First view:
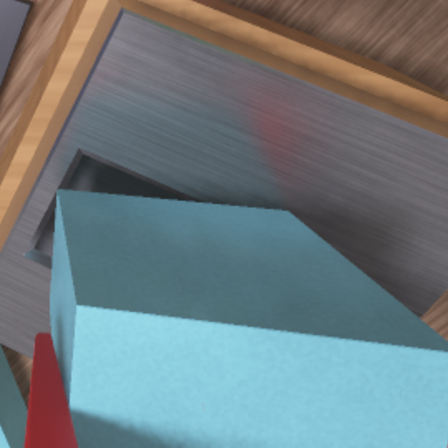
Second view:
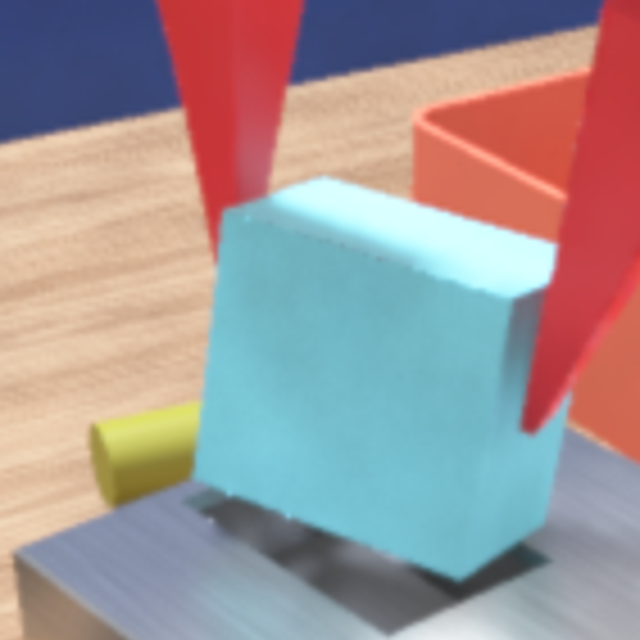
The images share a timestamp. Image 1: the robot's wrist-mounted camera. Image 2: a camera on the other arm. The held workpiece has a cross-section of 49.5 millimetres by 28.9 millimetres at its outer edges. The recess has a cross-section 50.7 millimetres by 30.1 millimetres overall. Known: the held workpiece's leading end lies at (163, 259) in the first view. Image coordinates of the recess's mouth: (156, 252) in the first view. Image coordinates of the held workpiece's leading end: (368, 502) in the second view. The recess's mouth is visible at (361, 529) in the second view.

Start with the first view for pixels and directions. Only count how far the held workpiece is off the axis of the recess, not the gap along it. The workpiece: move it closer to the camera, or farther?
Farther
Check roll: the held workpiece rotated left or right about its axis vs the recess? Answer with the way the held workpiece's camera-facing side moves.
left
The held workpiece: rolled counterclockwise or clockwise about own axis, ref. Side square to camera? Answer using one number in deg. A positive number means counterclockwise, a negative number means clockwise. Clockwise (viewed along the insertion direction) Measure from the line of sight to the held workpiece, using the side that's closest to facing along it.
-31
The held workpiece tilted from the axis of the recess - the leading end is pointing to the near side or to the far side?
far side
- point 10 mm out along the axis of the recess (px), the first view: (164, 282)
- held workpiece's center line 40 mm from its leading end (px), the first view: (235, 396)
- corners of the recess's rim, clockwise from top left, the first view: (83, 157), (297, 252), (227, 344), (33, 253)
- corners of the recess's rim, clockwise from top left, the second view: (196, 501), (336, 445), (536, 559), (389, 627)
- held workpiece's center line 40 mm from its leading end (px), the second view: (406, 265)
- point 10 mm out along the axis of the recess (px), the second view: (360, 476)
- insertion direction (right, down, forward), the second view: [0.04, 0.81, 0.58]
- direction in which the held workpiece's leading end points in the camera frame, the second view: [-0.11, 0.86, 0.50]
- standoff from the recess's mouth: 4 mm
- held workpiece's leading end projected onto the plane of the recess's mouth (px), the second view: (368, 526)
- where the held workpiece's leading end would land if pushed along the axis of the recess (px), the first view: (159, 247)
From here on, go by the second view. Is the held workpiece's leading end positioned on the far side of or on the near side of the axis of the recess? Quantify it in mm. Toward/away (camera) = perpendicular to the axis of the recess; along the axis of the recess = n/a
far side, 1 mm
